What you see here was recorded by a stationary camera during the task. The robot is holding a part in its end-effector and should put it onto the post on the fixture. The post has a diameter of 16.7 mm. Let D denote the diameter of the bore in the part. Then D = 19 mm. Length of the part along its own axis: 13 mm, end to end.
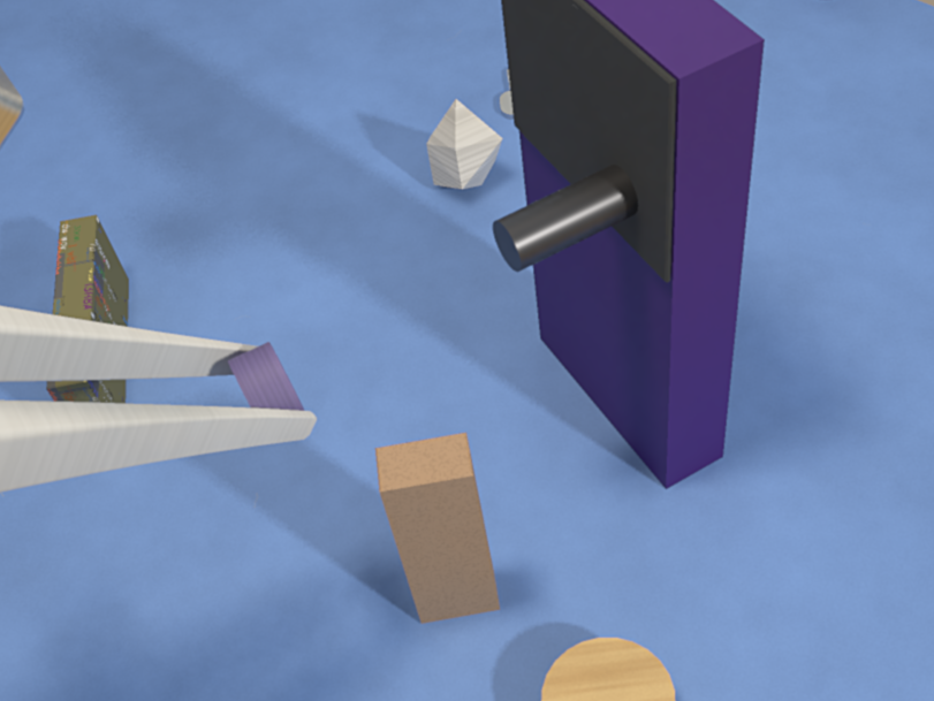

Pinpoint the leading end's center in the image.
(290, 382)

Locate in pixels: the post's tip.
(506, 246)

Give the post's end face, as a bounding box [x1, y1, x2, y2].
[492, 220, 521, 272]

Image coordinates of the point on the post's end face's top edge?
(494, 220)

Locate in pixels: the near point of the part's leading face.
(291, 383)

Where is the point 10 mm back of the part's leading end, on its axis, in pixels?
(258, 398)

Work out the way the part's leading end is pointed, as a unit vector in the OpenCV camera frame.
[0.88, -0.44, 0.18]

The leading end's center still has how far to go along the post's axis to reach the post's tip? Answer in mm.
74.2 mm

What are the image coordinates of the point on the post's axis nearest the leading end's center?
(279, 356)

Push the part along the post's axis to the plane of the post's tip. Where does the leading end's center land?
(510, 274)

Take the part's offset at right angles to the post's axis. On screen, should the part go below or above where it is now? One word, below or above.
above

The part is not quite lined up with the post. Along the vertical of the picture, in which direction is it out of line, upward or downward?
Downward

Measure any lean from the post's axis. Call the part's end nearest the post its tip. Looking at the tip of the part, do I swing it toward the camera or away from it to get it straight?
Away

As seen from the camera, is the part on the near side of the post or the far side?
far

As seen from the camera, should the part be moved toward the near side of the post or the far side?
near
